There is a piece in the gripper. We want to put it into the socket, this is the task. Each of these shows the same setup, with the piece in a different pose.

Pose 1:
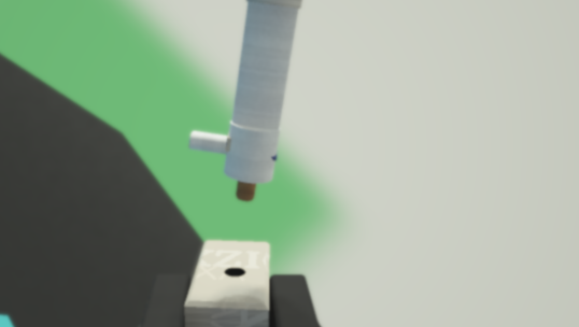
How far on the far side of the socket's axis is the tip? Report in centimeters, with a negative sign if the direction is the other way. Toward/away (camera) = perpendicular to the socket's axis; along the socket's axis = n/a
-0.03
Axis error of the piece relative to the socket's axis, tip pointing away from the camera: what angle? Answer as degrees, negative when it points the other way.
2.8
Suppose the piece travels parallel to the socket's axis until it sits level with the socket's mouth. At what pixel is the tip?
[244, 272]

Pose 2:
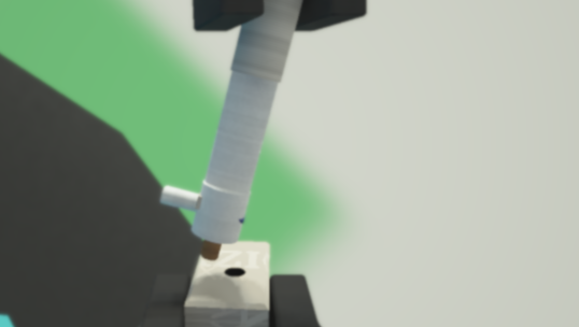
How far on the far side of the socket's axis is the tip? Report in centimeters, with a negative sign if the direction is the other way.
-0.12
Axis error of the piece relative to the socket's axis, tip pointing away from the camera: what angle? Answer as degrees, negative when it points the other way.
-3.3
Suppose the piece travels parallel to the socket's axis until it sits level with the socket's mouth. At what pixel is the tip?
[209, 274]

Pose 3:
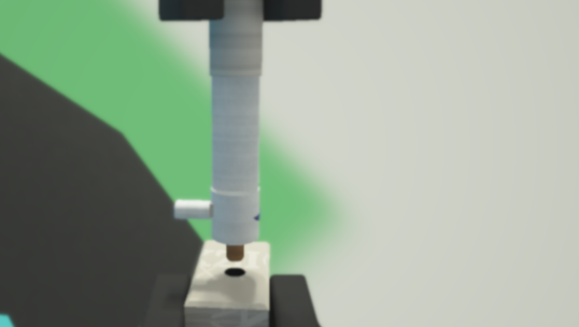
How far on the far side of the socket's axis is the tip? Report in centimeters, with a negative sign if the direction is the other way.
0.00
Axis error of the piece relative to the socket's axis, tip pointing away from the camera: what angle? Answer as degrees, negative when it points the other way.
0.0
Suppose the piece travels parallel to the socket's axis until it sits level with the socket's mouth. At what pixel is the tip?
[234, 272]

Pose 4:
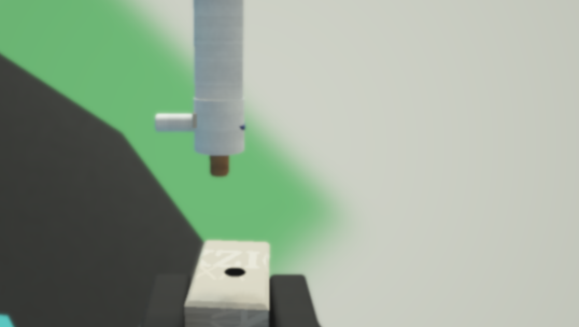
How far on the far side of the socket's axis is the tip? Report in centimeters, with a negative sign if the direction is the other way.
-0.09
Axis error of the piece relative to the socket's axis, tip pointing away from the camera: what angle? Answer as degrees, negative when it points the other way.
0.1
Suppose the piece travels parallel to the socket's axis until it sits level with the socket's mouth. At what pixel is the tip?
[219, 274]

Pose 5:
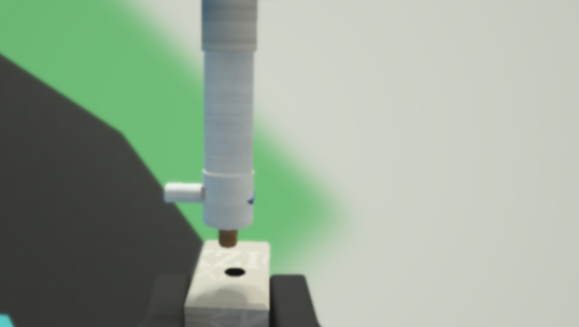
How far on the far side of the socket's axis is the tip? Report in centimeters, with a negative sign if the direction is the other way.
-0.40
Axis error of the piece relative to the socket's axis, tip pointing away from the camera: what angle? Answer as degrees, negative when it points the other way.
-0.1
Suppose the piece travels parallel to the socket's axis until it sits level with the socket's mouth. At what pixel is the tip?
[227, 280]

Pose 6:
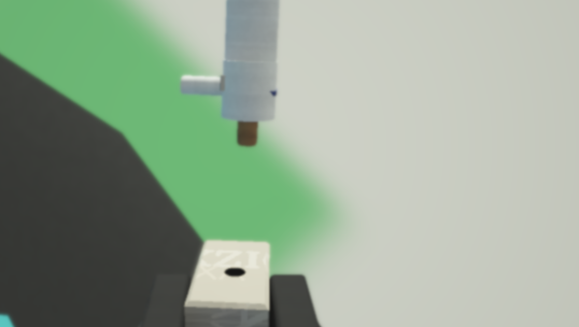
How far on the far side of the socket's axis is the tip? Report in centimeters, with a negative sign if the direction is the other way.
-0.71
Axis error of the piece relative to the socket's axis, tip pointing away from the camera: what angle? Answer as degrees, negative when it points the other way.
-1.1
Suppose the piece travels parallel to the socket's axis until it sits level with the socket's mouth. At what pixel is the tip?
[245, 288]
